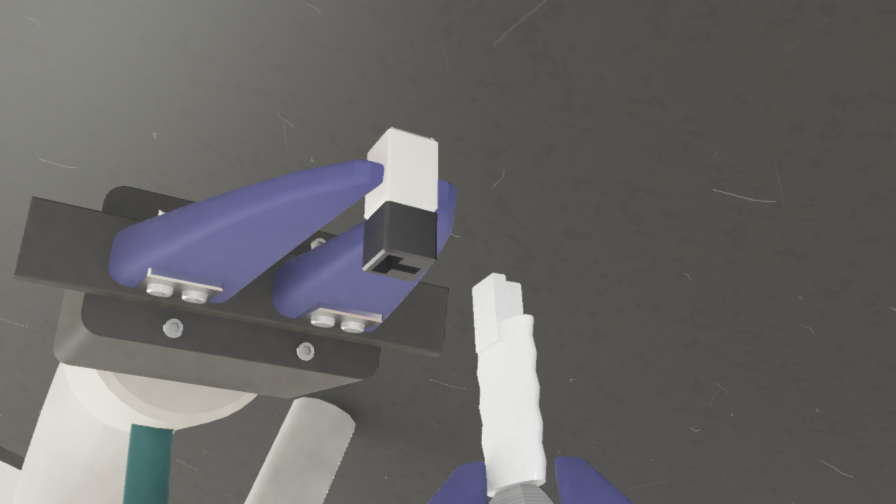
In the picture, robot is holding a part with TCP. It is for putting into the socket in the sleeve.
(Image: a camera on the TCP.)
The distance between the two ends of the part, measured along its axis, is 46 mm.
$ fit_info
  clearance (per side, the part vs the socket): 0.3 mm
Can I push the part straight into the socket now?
Not yet. Swing the part's back end 3° left, pivoting on its tip. Shift the part 16 mm left and 3 mm away from the camera. Then push it straight in.
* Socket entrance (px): (399, 267)
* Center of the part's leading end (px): (499, 282)
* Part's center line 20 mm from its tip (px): (509, 404)
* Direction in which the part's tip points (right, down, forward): [-0.05, -0.91, 0.41]
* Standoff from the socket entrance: 4 mm
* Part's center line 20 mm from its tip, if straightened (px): (502, 404)
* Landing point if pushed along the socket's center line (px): (499, 259)
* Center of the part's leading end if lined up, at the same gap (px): (398, 290)
